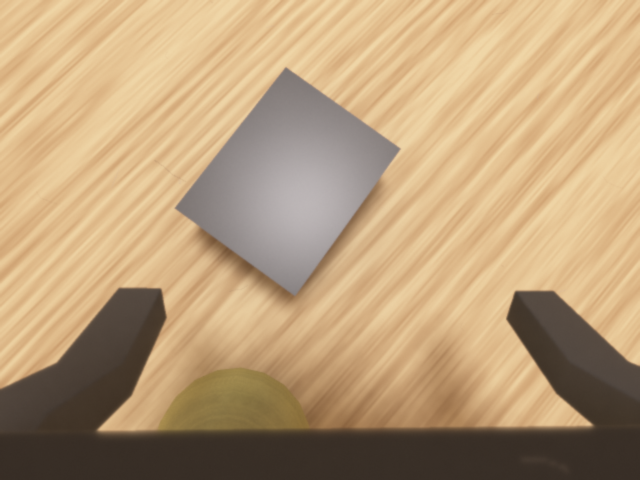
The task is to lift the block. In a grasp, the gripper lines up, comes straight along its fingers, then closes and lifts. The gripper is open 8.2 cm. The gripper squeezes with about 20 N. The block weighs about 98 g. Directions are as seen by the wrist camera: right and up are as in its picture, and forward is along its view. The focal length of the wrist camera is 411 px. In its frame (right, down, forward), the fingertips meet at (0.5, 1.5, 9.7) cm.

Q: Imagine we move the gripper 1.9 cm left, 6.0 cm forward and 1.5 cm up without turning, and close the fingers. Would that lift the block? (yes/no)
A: no

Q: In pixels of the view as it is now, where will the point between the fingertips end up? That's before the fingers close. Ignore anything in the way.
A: (282, 241)

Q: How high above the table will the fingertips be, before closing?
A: 1.5 cm

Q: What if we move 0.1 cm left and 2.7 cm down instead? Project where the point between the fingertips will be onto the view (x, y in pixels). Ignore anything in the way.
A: (335, 418)

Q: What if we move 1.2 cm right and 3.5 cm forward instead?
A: (371, 287)

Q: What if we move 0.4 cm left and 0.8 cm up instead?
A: (322, 272)

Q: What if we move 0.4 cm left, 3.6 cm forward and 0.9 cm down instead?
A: (322, 313)

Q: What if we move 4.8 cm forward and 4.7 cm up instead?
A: (334, 148)

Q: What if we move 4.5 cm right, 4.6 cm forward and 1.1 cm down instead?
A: (462, 314)
